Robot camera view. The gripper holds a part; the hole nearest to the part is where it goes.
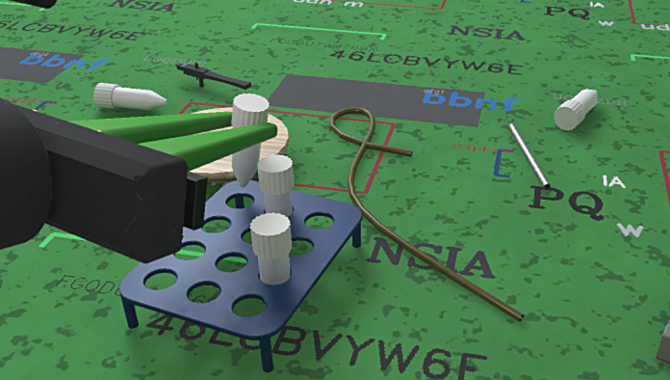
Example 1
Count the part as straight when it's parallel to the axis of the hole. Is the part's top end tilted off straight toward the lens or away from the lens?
Toward the lens, 5 degrees.
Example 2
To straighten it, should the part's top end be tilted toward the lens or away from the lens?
Away from the lens, 5 degrees.
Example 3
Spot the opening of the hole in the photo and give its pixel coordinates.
[240, 200]
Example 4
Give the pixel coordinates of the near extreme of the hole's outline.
[241, 208]
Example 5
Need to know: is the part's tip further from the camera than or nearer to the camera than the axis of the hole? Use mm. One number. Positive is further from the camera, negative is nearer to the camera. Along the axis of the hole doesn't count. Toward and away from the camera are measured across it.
4
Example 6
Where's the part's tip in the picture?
[242, 185]
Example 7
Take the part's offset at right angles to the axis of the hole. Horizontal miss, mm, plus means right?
2 mm
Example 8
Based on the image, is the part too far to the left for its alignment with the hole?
No
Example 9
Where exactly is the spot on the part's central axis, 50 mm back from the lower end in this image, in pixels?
[251, 106]
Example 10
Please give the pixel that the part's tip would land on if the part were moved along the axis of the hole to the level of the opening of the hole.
[244, 196]
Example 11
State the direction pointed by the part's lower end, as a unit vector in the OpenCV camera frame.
[-0.19, 0.78, 0.59]
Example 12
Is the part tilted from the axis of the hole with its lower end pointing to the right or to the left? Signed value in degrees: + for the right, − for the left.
-10
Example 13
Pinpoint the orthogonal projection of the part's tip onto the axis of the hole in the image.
[238, 189]
